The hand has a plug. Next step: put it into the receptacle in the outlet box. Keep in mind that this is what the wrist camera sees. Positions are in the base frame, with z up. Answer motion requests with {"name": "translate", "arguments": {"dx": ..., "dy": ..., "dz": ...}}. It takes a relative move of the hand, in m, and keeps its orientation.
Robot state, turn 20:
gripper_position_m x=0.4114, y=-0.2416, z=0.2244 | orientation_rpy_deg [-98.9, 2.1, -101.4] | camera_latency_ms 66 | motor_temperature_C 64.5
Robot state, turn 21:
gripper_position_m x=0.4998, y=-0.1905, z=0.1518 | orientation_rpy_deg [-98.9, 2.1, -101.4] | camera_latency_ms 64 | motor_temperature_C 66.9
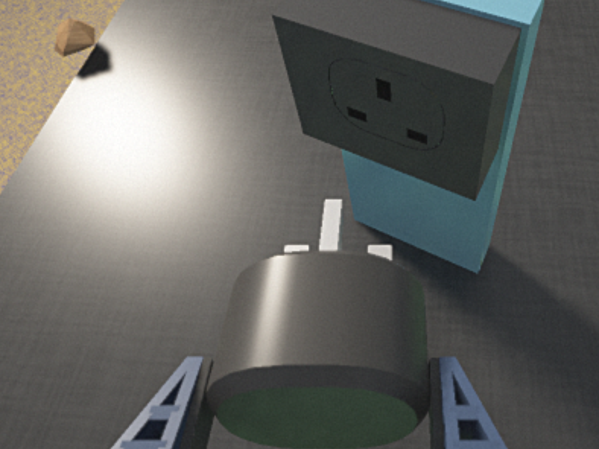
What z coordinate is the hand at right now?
0.1518 m
